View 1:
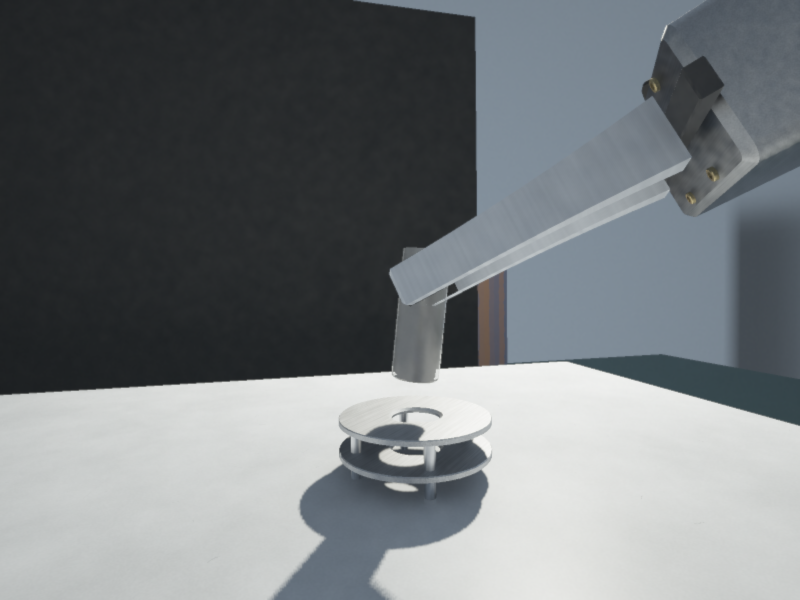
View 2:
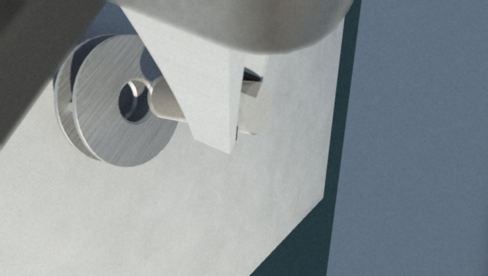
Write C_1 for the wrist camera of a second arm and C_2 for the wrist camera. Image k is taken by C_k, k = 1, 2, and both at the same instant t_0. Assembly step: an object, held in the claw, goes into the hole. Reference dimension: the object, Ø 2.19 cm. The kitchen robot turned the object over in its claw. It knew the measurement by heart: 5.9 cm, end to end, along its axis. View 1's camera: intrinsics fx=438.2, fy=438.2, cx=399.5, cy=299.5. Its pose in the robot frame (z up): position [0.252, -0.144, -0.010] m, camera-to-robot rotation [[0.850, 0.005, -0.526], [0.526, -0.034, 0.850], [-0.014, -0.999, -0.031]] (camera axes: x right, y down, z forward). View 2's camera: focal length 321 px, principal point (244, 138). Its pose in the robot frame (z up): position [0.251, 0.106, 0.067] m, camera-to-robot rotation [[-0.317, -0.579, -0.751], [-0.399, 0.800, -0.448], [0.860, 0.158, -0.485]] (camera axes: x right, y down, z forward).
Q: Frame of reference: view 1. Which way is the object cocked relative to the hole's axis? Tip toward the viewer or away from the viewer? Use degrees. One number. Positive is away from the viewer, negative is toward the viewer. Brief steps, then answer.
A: If it were straight, the object would be seen about 78° from end-on
It's seen about 79° from end-on
Its rear end leans 79 - 78 = 1° away from the viewer, so its tip points toward the viewer
So: -1

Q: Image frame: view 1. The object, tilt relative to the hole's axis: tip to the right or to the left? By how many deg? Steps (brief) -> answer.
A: Tip at (414, 378)
30 mm back along its center line: (421, 313)
If it were straight, that would be at (414, 313)
The difference has a component of 7.1 px to the right
At about 2.17 px/mm, that's 7.1 / 2.17 = 3.3 mm
Its rear end leans asin(3.3 / 30) = 6° that way, so its tip points to the left
So: 6° left

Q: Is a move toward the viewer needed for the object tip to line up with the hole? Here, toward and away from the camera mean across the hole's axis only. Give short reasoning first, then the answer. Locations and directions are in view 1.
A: View 1: tip at (414, 378), hole at (415, 414)
View 2: tip at (163, 96), hole at (137, 101)
Let g be the gap along the axis, d the offset away from view 1's camera, and s the offset to the right in view 1
s ≈ -0.2 mm
In view 1 it looks 16.1 mm out along the axis: 0.96 g + 0.28 d = 16.1
In view 2 it looks -4.4 mm across the axis (down is positive): 1.0 d - 0.09 s = -4.4
Solving: g = 18.1 mm, d = -4.4 mm
So: No
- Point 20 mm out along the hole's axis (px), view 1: (415, 372)
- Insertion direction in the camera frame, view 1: [0.01, 1.00, 0.03]
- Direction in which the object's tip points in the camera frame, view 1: [-0.10, 1.00, 0.02]
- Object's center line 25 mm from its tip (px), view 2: (198, 101)
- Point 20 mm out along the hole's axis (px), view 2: (164, 105)
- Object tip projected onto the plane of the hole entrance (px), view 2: (139, 93)
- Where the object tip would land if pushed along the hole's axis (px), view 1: (415, 417)
